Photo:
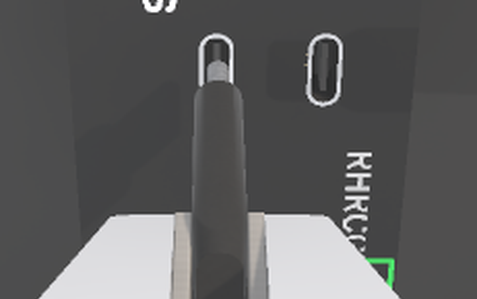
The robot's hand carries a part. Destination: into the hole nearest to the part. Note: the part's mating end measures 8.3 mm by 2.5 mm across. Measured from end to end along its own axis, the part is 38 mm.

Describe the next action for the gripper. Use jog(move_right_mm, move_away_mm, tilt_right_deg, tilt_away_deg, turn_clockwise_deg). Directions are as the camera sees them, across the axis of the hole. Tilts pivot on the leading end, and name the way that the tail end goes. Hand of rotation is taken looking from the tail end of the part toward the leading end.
jog(-0.2, 0.0, 0, 0, 0)

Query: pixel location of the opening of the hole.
[216, 70]

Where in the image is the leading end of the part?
[218, 91]

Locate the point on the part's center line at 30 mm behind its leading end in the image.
[219, 241]

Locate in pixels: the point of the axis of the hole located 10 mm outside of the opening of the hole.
[216, 112]

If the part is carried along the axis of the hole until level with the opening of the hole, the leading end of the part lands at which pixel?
[217, 70]

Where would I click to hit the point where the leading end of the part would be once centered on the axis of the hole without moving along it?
[216, 90]
